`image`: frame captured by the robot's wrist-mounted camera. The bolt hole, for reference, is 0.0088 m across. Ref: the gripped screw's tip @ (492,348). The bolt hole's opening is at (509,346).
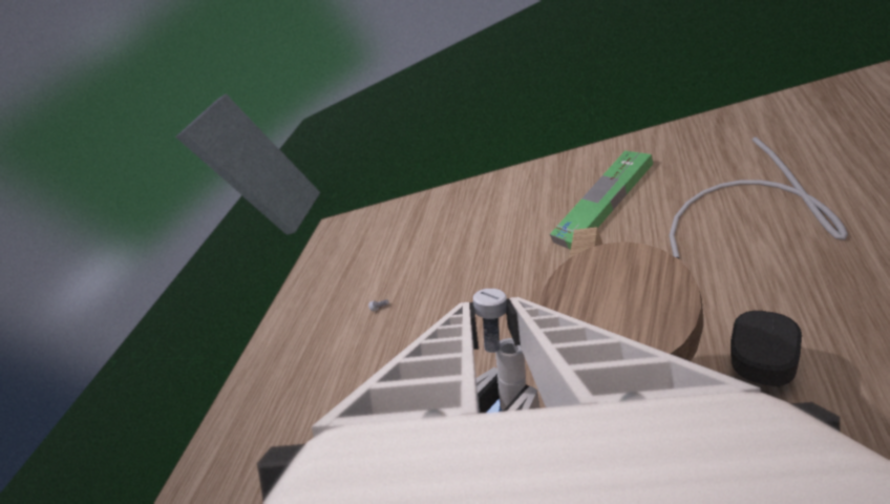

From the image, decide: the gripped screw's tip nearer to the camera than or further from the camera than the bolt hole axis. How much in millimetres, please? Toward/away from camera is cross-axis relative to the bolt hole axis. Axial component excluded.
Nearer, 4.4 mm

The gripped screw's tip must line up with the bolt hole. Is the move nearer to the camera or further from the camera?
Further

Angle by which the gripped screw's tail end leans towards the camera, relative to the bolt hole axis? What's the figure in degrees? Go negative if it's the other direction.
0
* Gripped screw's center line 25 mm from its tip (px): (490,303)
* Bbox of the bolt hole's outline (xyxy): [500, 341, 518, 352]
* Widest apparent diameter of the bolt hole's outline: 18 px
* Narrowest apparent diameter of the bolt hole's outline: 11 px
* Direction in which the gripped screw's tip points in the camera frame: [0.08, 0.92, 0.38]
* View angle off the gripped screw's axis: 53°
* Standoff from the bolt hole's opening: 3.0 mm
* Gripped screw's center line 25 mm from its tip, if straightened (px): (488,303)
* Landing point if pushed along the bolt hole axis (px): (492,353)
